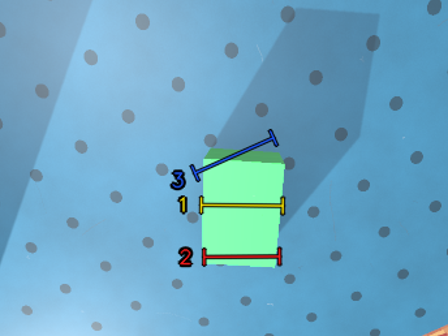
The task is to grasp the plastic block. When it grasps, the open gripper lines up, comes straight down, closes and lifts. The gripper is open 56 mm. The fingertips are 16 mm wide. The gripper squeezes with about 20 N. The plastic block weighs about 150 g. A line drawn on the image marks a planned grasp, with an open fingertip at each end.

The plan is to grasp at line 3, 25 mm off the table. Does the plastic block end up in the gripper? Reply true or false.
false
